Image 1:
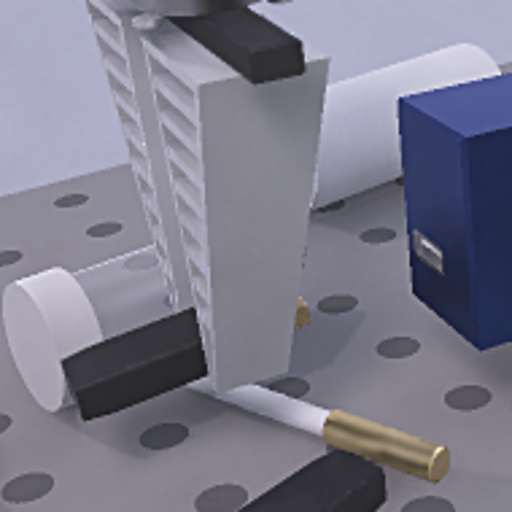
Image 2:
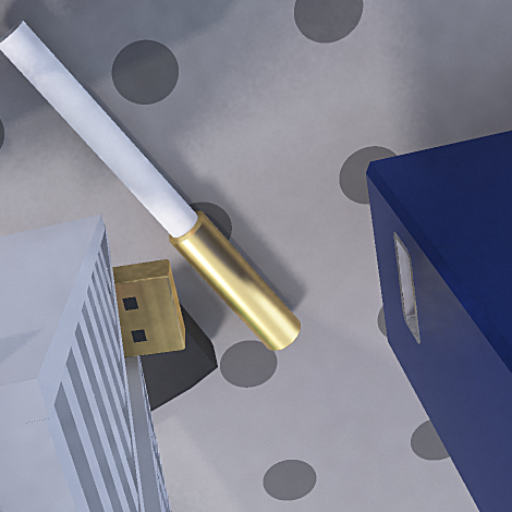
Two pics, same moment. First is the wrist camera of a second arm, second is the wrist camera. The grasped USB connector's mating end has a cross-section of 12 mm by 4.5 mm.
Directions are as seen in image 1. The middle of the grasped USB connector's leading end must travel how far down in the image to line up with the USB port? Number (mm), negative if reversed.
-2.7

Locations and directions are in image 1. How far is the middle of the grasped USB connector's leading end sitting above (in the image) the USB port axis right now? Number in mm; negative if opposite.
-2.7

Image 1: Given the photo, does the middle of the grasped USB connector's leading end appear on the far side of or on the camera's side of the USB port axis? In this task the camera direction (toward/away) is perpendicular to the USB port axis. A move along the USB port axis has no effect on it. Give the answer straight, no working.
far side

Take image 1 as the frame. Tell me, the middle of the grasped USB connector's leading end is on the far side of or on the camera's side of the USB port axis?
far side

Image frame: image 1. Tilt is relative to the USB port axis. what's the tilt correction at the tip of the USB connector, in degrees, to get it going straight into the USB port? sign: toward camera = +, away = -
-3°

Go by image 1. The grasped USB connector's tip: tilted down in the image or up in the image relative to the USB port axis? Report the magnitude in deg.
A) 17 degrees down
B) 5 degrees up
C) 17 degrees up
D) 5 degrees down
B

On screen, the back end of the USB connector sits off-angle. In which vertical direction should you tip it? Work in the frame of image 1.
Up
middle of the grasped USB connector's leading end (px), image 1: (299, 302)
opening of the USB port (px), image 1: (428, 252)
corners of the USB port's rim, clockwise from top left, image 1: (414, 232), (440, 251), (442, 272), (416, 252)
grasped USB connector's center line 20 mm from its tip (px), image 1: (208, 337)
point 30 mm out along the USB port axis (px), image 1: (297, 288)
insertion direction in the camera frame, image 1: [0.88, -0.20, 0.43]
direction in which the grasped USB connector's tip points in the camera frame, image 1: [0.87, -0.30, 0.39]
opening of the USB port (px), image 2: (407, 288)
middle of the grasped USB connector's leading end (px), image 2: (177, 304)
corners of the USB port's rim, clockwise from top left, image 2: (396, 237), (409, 256), (418, 338), (405, 317)
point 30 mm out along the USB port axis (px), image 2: (177, 335)
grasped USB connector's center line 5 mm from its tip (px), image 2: (140, 309)
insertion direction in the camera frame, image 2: [0.97, -0.22, -0.08]
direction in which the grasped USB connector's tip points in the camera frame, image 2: [0.97, -0.17, -0.18]
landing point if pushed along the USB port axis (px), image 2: (395, 258)
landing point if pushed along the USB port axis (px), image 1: (425, 266)

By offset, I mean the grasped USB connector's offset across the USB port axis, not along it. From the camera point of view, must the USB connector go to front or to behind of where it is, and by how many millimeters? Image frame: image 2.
To front, 2.2 mm

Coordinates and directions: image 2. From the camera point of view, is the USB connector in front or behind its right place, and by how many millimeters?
Behind, 2.2 mm
